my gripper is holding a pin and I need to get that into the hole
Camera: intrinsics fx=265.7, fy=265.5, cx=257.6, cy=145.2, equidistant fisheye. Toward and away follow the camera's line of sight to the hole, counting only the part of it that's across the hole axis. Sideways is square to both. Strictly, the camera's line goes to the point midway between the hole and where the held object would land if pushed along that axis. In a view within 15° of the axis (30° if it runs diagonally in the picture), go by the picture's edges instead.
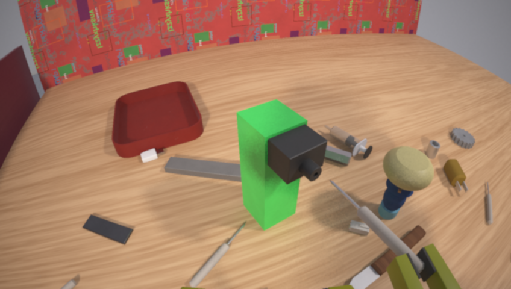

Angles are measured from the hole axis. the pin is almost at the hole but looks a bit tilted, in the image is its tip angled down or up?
its tip is angled up.
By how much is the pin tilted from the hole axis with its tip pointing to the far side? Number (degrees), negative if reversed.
6
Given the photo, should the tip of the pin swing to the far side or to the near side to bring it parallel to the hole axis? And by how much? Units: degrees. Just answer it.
Near side, 6°
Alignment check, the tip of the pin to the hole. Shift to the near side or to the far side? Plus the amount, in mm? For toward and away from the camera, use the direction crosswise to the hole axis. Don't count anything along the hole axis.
Near side, 2.1 mm
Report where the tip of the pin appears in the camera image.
(329, 179)
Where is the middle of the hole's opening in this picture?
(315, 174)
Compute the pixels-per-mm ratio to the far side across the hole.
0.6
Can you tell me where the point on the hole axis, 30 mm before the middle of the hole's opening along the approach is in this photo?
(344, 200)
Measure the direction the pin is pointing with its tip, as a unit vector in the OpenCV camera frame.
[-0.45, -0.51, 0.73]
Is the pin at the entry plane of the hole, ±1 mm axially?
No
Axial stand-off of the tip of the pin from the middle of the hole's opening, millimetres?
10.3 mm
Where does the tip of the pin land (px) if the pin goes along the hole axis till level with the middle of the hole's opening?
(320, 171)
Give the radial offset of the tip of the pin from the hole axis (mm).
4.2 mm
